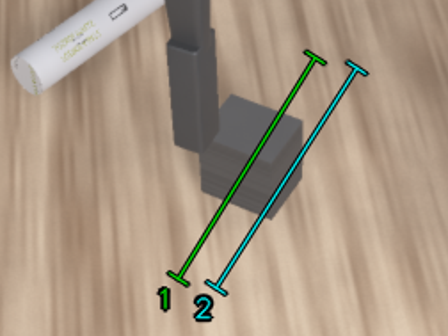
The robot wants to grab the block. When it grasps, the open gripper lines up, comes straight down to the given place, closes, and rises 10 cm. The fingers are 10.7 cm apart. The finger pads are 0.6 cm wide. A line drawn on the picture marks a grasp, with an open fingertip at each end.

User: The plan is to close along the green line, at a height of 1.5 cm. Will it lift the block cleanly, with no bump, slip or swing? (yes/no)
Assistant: yes
